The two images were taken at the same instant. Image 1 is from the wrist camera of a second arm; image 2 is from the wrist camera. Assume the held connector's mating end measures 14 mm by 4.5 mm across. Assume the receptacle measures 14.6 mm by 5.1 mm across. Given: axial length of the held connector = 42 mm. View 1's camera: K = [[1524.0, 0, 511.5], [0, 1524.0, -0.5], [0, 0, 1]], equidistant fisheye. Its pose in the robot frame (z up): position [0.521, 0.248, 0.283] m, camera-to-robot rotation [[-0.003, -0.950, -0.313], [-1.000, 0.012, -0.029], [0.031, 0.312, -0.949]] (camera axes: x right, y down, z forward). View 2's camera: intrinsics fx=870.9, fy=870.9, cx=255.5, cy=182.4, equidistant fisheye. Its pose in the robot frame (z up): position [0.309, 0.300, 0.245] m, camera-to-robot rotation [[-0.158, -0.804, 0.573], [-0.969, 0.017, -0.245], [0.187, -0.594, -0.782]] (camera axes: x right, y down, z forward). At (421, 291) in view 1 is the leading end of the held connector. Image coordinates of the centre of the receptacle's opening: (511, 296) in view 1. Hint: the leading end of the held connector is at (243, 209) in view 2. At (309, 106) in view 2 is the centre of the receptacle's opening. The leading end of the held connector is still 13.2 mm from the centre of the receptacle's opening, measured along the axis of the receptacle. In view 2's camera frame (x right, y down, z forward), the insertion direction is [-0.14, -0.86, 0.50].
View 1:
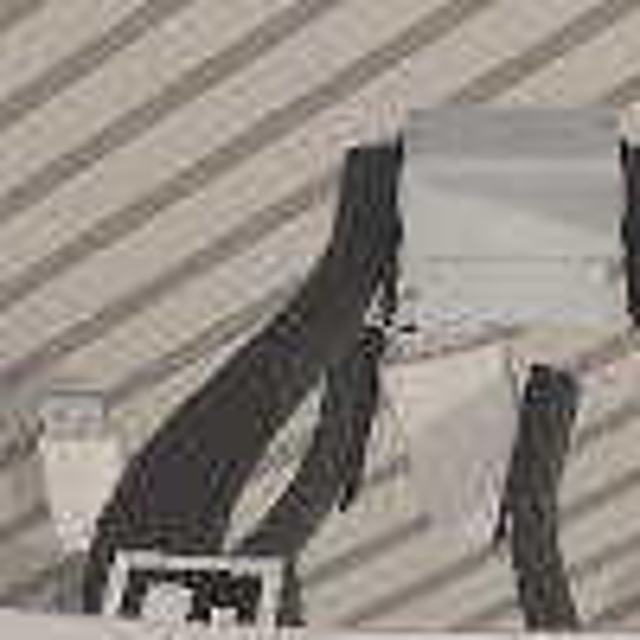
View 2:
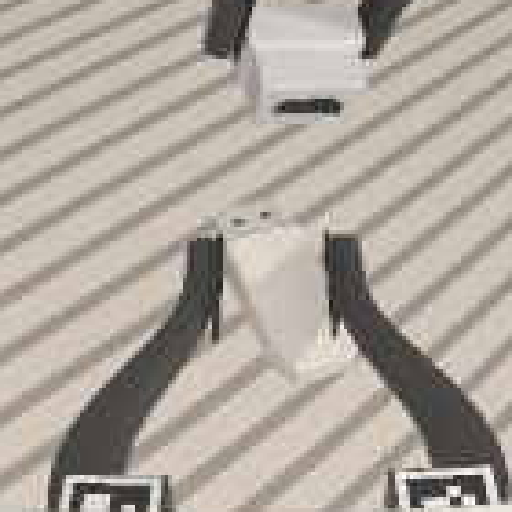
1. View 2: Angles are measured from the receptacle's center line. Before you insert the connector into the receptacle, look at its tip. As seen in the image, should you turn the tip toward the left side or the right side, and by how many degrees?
The right side, 16 degrees
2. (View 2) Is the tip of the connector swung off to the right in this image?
No.
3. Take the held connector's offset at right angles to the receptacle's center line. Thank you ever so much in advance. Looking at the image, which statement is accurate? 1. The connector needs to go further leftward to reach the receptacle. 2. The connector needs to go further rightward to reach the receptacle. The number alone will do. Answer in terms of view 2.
2
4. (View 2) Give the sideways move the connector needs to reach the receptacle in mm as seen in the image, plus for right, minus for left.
+18 mm
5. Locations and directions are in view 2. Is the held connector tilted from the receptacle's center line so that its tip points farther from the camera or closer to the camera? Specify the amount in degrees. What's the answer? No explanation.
Farther, 3°
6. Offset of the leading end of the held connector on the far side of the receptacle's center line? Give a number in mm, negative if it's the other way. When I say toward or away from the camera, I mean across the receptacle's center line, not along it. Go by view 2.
16
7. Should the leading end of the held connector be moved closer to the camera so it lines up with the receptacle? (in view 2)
Yes
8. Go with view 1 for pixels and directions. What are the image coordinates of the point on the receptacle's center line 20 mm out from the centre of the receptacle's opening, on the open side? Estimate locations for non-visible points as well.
(511, 417)
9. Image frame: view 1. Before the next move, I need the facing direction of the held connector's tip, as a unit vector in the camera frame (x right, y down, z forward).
[-0.25, -0.93, -0.27]
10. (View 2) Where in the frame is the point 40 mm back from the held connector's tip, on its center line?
(321, 363)
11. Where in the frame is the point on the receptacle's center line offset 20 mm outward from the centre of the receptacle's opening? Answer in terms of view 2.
(326, 187)
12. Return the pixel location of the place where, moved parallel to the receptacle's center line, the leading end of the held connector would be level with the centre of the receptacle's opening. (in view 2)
(235, 159)
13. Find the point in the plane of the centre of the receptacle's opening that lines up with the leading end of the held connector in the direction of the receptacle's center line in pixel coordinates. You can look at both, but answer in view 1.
(419, 213)
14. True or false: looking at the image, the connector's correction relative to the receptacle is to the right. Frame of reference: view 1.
True
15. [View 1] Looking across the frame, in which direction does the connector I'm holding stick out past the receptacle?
To the left.
